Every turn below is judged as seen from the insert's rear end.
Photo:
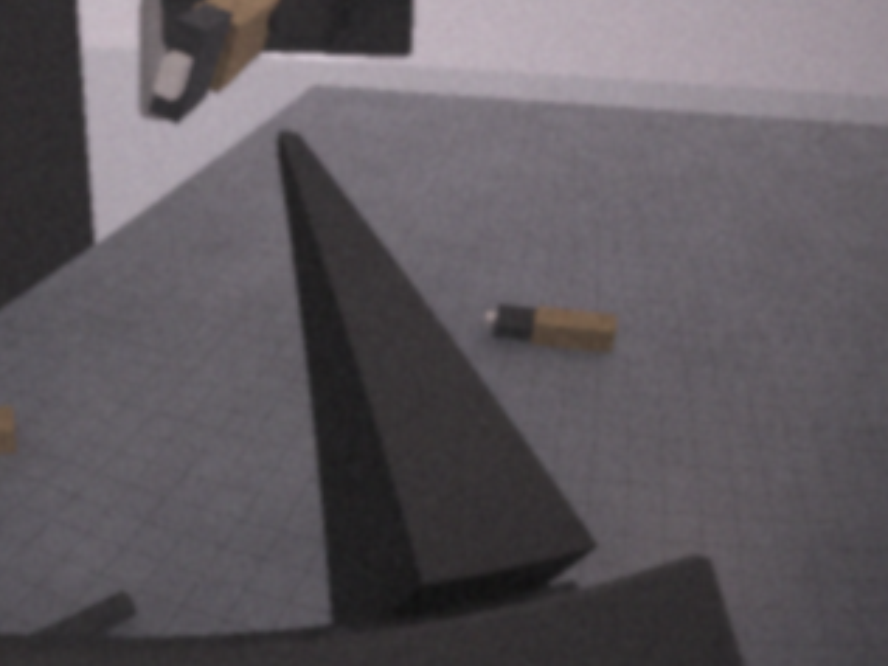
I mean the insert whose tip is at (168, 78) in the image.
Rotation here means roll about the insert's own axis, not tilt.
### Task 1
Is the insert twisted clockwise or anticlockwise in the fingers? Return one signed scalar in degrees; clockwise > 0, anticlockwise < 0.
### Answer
-18.9
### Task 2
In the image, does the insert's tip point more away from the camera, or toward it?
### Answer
Toward
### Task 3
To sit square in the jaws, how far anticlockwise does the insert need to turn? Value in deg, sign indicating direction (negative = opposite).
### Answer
-18.9
